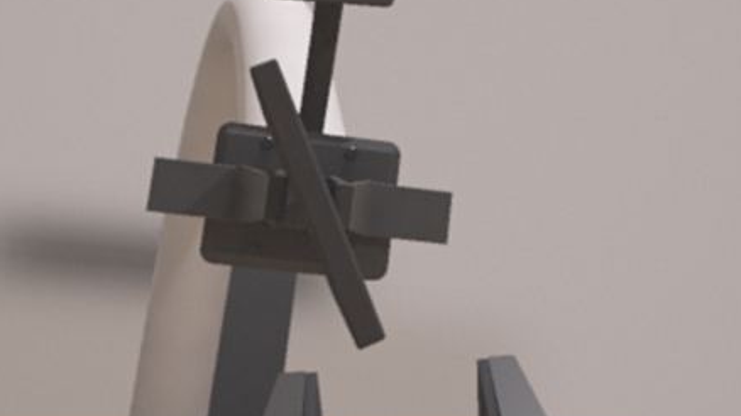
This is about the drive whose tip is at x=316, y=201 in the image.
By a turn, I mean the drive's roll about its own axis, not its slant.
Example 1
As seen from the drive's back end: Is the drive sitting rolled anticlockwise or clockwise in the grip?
clockwise
